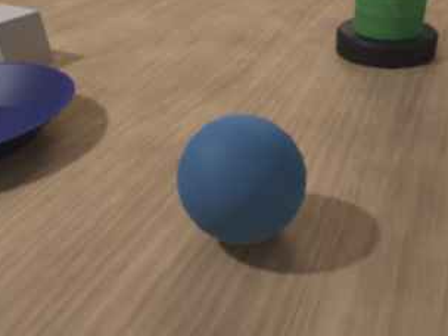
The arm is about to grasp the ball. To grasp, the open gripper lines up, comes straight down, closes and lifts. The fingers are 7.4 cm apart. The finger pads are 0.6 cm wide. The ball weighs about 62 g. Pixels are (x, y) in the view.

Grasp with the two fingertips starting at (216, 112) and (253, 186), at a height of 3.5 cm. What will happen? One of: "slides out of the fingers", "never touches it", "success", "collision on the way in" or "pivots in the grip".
collision on the way in
